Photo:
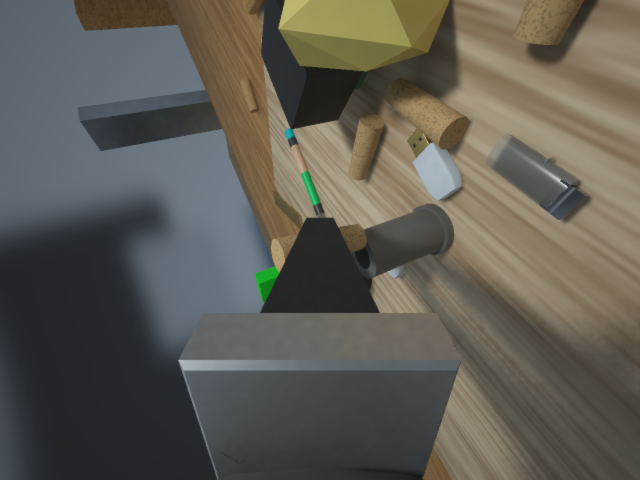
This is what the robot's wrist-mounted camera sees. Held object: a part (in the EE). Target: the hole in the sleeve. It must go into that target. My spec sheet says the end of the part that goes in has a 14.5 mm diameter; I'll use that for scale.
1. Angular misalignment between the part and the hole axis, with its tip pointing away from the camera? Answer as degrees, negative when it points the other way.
10

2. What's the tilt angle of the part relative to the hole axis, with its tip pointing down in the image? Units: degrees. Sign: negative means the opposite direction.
5

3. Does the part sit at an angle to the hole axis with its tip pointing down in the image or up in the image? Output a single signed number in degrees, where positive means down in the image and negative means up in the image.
5

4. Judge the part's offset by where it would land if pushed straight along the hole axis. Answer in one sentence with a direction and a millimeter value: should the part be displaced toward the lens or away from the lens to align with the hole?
It should be displaced 8 mm away from the lens.

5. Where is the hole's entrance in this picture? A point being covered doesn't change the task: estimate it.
(361, 255)

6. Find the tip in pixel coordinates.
(358, 236)

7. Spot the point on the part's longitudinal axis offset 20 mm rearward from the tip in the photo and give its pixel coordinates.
(323, 245)

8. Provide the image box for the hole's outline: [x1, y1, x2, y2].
[354, 242, 369, 269]

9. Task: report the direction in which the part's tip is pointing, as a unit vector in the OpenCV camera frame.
[0.86, -0.20, 0.47]

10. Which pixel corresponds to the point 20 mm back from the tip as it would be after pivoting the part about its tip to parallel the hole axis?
(322, 249)

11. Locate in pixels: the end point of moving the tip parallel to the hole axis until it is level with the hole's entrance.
(361, 235)
